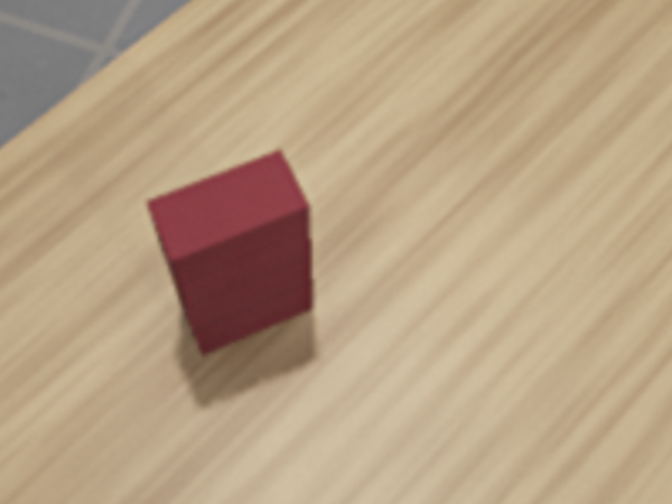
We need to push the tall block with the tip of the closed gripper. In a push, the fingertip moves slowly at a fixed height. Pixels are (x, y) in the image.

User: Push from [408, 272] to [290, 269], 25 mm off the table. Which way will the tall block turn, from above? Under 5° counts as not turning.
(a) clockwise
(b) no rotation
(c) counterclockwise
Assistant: b

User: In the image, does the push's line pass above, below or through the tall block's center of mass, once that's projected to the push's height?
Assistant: Through it

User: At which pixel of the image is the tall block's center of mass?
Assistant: [238, 260]
